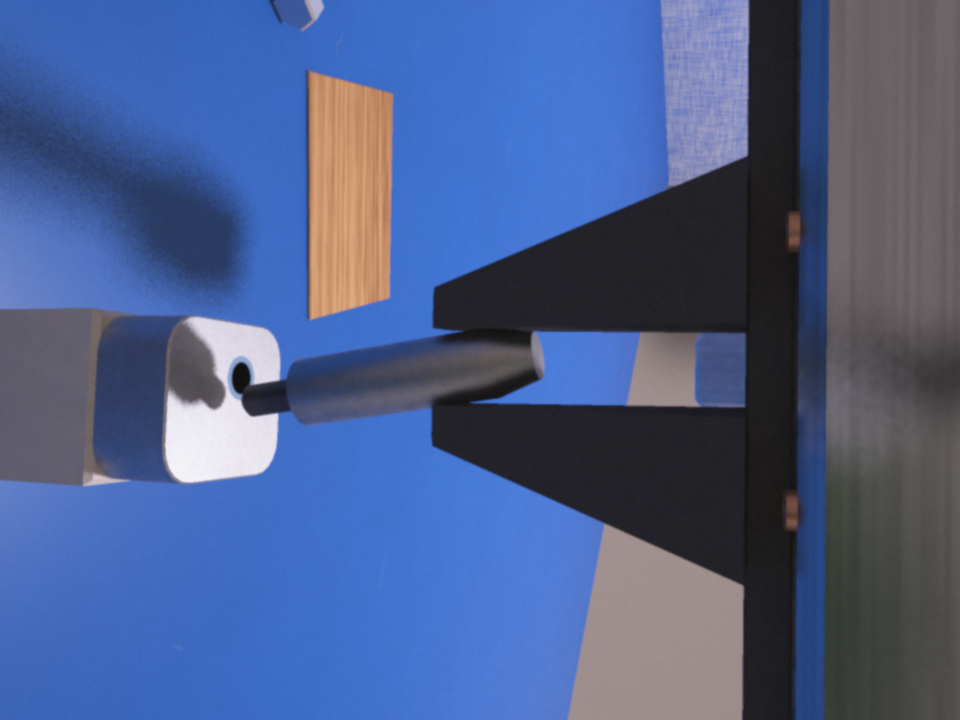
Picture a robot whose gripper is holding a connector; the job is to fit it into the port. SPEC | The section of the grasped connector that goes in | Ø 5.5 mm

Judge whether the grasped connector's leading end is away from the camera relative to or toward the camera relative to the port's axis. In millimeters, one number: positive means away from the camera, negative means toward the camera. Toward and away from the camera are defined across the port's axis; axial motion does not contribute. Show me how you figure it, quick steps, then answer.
Tip at (247, 401), port at (241, 378)
Gap along the axis ≈ 4.3 mm
Pushed straight in, it lands at (226, 401)
Its miss has a component of 14.2 px toward the camera
Scale that way ≈ 3.48 px/mm
Offset = 14.2 / 3.48 = 4.1 mm
Answer: -4.1
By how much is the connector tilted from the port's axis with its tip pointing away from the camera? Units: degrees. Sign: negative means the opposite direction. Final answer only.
0
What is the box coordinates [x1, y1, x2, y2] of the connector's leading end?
[241, 390, 254, 412]
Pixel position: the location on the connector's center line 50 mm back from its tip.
(530, 356)
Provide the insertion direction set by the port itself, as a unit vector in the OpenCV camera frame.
[-0.95, -0.01, 0.31]
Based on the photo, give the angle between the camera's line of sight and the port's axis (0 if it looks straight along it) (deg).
55°
